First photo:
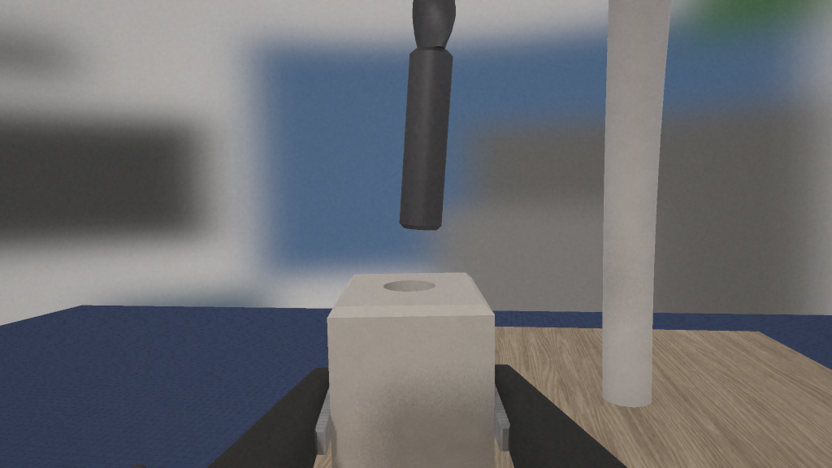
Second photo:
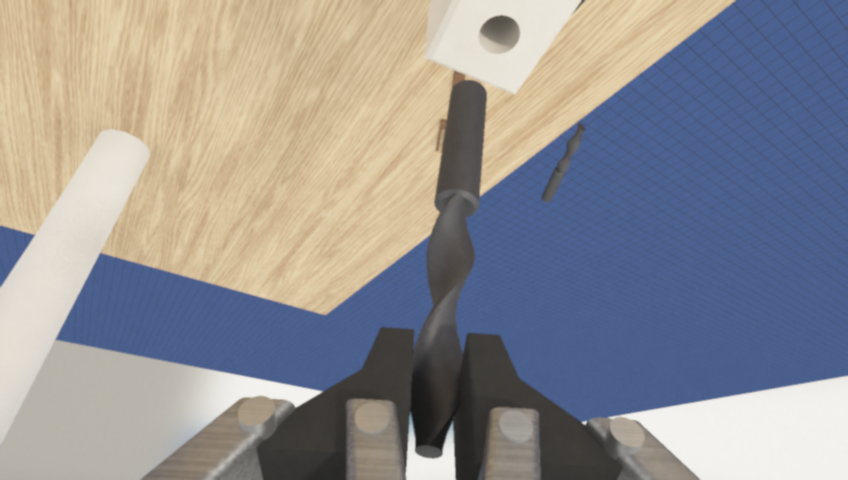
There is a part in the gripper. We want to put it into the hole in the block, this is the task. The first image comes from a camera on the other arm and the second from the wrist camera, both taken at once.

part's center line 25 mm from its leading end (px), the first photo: (426, 130)
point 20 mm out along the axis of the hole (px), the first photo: (408, 199)
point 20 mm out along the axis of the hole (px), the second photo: (503, 77)
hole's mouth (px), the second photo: (499, 35)
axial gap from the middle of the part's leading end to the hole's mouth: 12 mm
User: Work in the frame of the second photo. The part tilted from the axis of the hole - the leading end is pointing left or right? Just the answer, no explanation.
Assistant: right
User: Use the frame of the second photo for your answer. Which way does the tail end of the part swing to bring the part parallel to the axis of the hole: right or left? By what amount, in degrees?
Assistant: 4.5° right
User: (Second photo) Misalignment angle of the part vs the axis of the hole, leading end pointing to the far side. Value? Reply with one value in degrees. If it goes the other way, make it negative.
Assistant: +1.0
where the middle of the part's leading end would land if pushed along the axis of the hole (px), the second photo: (468, 69)
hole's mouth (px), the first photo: (409, 285)
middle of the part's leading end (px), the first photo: (420, 228)
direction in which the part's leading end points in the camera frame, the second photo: [0.12, -0.80, 0.59]
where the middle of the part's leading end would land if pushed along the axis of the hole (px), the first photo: (420, 274)
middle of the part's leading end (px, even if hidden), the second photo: (469, 93)
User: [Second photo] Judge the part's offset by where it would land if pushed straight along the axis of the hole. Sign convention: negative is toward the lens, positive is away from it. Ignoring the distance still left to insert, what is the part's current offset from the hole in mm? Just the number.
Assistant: 10
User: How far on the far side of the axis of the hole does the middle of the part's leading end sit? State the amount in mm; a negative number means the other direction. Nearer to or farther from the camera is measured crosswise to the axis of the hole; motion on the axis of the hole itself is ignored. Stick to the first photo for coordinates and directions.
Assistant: +14
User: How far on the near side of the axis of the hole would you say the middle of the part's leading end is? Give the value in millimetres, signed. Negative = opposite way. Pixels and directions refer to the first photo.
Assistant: -14
